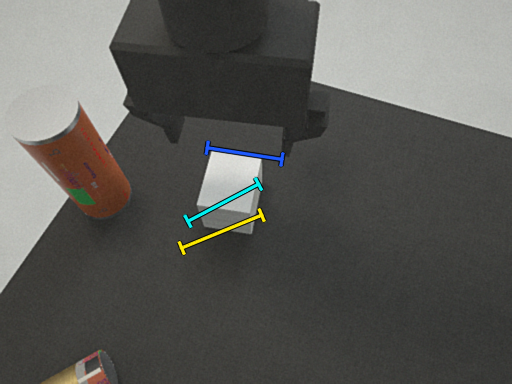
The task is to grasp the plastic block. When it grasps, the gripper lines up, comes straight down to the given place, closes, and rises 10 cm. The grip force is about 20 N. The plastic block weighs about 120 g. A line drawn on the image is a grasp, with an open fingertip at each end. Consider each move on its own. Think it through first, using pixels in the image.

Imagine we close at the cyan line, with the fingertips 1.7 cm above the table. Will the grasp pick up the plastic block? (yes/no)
Open fingertips: (187, 221) and (258, 184)
Way in: a finger hits the plastic block at (253, 158).
Answer: no

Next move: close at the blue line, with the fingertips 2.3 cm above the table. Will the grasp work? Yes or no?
Open fingertips: (207, 147) and (281, 159)
Way in: clear.
Between the pads: nothing. They close 0.5 cm to the side of it.
Answer: No
